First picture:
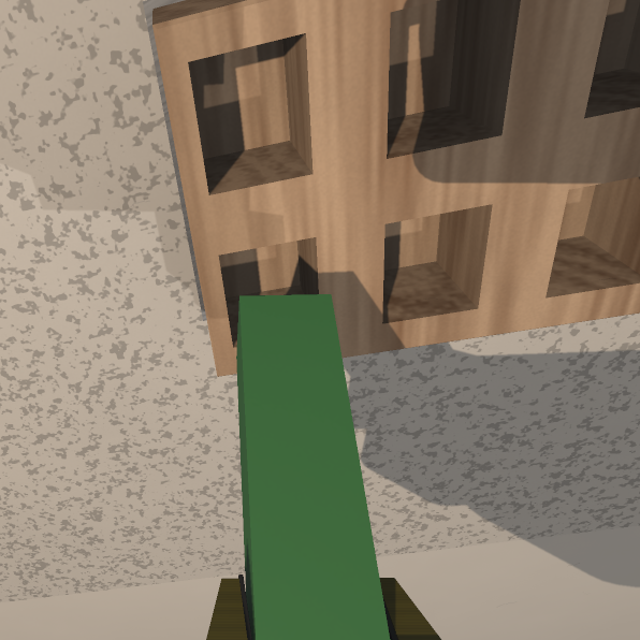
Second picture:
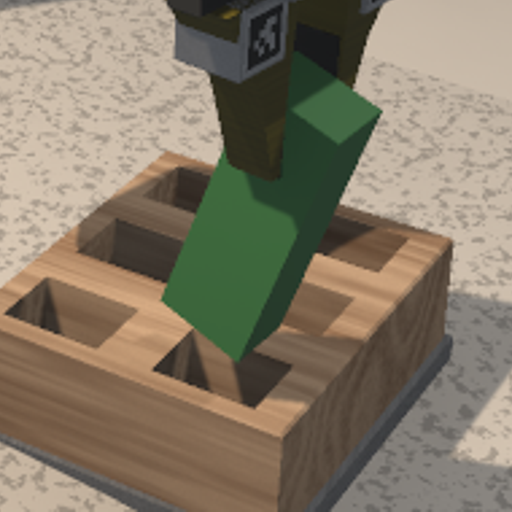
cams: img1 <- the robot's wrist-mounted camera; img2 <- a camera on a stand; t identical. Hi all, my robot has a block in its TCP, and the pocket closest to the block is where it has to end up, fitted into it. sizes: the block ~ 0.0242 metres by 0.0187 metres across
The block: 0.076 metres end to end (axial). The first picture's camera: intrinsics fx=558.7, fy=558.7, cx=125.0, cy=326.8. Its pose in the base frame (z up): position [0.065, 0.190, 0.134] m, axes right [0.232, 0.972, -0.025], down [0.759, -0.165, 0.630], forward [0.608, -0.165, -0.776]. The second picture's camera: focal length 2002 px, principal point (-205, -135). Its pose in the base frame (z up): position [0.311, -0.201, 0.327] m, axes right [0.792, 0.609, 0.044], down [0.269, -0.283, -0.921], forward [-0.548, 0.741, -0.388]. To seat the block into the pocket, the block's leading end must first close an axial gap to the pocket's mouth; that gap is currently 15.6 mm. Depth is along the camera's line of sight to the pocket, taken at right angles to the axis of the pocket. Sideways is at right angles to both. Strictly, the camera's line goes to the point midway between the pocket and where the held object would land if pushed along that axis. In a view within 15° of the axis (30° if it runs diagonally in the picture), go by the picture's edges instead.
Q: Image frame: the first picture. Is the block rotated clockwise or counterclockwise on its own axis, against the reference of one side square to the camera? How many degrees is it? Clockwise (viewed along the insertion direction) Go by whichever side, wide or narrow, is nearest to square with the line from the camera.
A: Clockwise, 8.0°
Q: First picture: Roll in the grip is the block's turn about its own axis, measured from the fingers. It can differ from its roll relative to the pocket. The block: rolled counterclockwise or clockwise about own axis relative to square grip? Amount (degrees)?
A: Counterclockwise, 2.8°
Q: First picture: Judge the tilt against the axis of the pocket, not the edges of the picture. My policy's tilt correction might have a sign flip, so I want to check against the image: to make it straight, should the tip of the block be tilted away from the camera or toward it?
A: The tip should be tilted away from the camera.
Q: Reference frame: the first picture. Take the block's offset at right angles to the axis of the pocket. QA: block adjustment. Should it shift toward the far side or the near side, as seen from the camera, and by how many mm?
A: Far side, 1.4 mm
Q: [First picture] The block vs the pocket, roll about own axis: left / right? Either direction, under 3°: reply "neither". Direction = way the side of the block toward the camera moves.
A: Right
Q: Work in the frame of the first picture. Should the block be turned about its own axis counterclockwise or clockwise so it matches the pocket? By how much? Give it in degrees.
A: Counterclockwise, 6.9°
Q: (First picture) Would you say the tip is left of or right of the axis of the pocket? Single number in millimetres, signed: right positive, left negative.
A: -0.6
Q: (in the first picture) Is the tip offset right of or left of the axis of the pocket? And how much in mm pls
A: Left, 0.6 mm
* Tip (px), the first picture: (279, 327)
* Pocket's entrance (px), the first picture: (271, 296)
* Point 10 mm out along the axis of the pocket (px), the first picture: (279, 318)
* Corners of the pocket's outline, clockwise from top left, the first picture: (218, 255), (316, 237), (320, 333), (233, 347)
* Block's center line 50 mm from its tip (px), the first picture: (302, 558)
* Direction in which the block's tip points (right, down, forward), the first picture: [0.08, -0.81, 0.58]
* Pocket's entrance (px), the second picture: (222, 367)
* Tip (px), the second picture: (219, 314)
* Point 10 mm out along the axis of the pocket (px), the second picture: (224, 333)
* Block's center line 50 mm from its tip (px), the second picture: (281, 175)
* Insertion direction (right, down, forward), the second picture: [0.02, 0.94, 0.34]
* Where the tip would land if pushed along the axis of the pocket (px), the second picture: (216, 367)
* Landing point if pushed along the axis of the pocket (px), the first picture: (268, 292)
